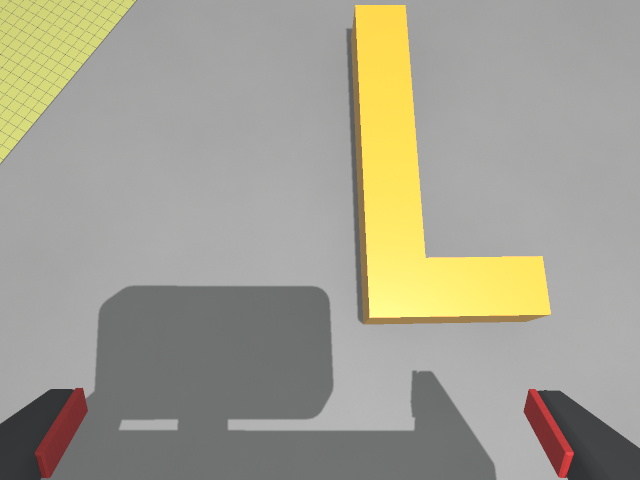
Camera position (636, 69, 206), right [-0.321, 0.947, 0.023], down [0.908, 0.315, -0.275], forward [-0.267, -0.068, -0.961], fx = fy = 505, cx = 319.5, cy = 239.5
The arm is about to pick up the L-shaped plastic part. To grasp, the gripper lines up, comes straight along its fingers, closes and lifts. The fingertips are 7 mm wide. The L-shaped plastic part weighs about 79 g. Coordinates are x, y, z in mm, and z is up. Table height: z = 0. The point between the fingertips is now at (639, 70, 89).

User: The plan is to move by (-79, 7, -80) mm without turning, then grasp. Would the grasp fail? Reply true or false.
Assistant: false

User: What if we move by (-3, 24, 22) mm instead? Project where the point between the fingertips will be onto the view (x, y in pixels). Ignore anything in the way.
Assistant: (443, 430)

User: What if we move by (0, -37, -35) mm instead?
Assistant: (187, 353)

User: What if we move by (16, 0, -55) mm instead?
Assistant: (291, 443)

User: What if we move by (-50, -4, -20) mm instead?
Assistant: (351, 220)
